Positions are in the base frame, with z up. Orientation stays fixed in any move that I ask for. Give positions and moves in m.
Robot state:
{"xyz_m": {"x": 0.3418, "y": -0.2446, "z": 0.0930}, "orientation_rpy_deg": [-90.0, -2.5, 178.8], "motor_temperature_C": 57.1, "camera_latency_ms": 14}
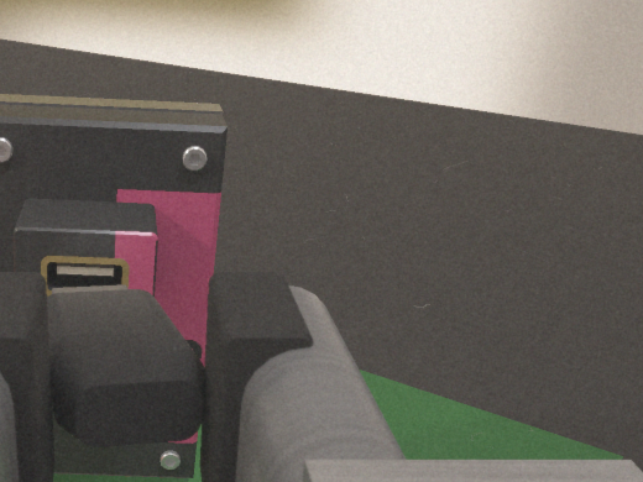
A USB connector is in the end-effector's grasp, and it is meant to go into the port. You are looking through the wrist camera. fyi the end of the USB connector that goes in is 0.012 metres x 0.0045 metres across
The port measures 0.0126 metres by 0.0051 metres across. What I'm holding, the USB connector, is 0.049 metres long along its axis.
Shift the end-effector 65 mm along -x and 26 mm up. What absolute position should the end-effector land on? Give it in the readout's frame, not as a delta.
{"x": 0.2768, "y": -0.2446, "z": 0.1190}
